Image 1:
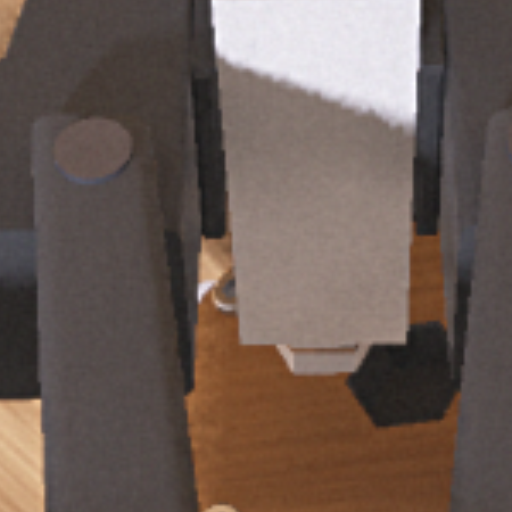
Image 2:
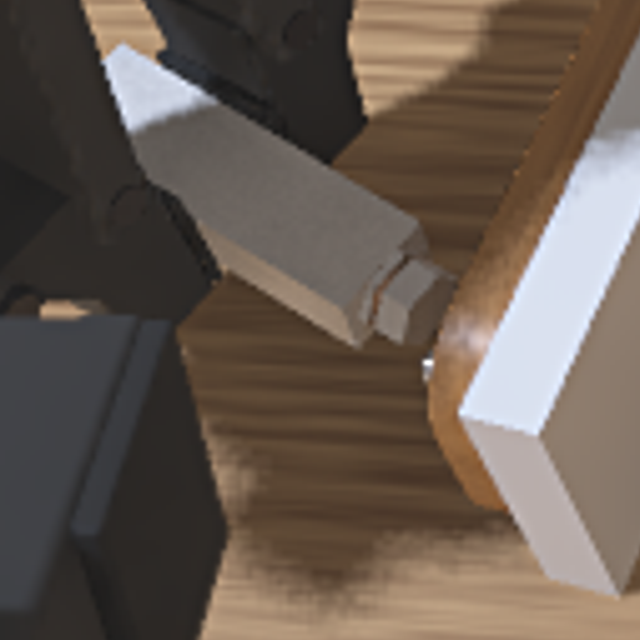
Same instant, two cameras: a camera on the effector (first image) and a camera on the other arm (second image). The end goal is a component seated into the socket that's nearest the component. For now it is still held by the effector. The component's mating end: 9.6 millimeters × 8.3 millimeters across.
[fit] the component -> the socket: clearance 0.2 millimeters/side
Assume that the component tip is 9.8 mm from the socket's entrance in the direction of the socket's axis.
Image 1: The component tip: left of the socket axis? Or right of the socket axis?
left

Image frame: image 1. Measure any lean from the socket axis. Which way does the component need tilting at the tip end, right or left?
Right

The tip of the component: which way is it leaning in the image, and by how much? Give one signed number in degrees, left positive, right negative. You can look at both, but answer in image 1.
12°

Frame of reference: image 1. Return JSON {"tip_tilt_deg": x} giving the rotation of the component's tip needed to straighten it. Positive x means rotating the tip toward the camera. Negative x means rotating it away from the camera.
{"tip_tilt_deg": 11}

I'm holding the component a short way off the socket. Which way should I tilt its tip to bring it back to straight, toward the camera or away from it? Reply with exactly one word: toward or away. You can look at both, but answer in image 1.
toward
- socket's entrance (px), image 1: (408, 373)
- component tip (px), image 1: (323, 327)
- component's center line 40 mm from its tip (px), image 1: (316, 19)
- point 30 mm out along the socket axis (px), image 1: (311, 143)
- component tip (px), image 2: (429, 311)
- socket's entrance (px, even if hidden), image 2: (534, 302)
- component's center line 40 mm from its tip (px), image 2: (146, 137)
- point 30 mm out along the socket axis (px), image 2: (285, 241)
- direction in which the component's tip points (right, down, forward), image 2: [0.84, 0.46, -0.30]
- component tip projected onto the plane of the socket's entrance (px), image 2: (513, 332)
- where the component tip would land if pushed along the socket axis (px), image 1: (354, 395)
